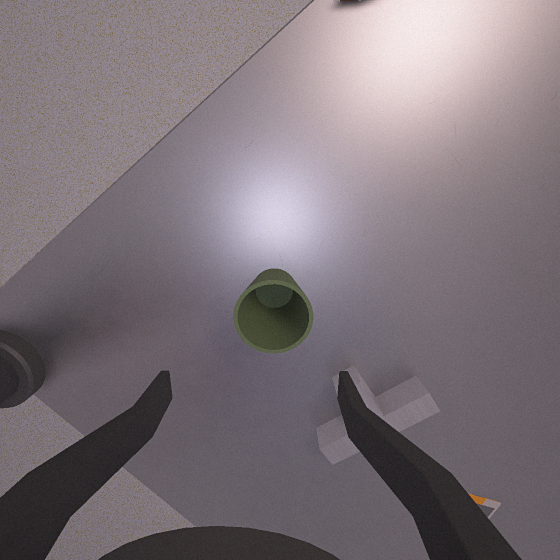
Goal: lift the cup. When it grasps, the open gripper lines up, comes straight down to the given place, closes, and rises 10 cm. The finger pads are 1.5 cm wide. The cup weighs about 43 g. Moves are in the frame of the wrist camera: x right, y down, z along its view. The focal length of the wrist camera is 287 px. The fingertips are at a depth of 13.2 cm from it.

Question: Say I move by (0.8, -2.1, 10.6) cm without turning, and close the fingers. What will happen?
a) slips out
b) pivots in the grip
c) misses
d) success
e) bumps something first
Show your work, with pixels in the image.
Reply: Open fingertips: (229, 312) and (321, 313)
Their height above the table: 6.6 cm
Way in: clear.
The fingers overlap it by 0.6 cm from their tips.
Width at the pads: 6.4 cm
Once gripped, the pads press on it head-on.
Weight: about 43 g
Center of mass: (273, 301), 0.2 cm horizontally from the middle of where it's gripped
The pads can hold that.
Answer: d
